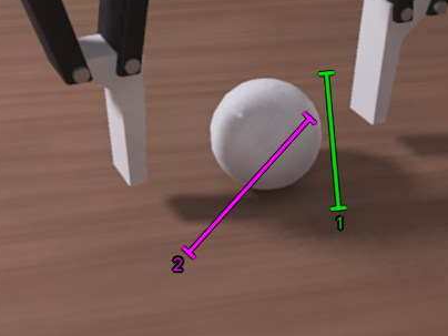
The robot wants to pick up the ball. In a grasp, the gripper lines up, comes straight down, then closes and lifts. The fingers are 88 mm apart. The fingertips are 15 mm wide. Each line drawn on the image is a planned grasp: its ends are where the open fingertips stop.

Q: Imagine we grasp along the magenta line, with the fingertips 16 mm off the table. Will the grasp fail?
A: No.
